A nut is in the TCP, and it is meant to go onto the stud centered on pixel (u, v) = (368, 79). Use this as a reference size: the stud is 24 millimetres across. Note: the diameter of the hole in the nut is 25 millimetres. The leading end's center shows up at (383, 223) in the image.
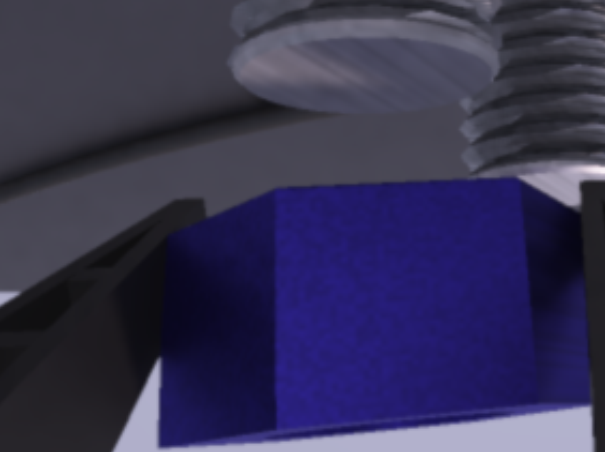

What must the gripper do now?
Swing the nut's tail end 2° left, pivoting on its leading end. Shift the nut 1 mm left and 26 mm toward the camera. Then guide it straight on.

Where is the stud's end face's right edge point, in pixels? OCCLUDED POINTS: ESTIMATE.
(491, 78)

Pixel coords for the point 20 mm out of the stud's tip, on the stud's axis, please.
(367, 313)

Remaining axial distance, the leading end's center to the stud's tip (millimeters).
8 mm

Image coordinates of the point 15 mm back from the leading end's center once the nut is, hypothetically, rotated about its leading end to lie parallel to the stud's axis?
(383, 369)
